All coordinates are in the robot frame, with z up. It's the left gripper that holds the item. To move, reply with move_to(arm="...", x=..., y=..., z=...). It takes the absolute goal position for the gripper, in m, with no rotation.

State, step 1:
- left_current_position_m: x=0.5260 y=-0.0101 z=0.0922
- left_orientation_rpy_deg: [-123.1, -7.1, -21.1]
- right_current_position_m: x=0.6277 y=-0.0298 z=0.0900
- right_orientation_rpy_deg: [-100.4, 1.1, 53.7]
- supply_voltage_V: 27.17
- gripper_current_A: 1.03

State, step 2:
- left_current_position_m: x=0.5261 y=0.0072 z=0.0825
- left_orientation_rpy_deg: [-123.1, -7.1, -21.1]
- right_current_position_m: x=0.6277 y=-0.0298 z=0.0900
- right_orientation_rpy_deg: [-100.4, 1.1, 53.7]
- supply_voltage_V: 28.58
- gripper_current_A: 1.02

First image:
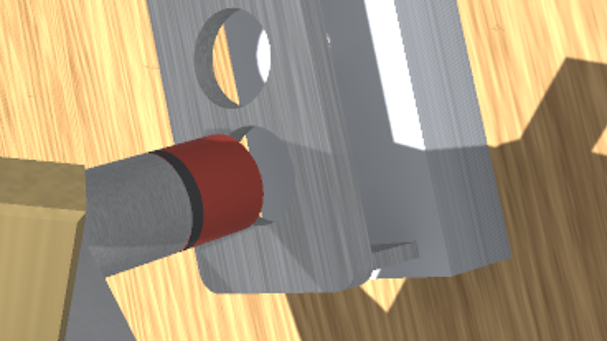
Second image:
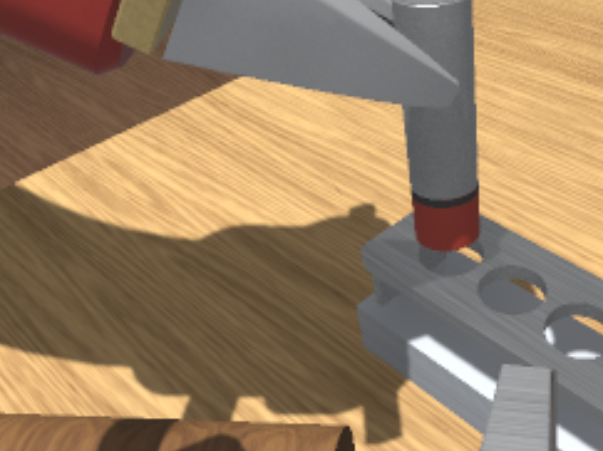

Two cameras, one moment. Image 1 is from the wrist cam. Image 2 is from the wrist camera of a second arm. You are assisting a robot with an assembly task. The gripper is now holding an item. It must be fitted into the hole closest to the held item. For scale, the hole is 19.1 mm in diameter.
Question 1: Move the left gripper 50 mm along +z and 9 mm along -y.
move_to(arm="left", x=0.5261, y=-0.0018, z=0.1325)
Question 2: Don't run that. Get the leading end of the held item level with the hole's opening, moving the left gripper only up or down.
move_to(arm="left", x=0.5261, y=0.0072, z=0.0747)
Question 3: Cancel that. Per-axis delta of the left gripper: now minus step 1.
x=0.0001 y=0.0173 z=-0.0097
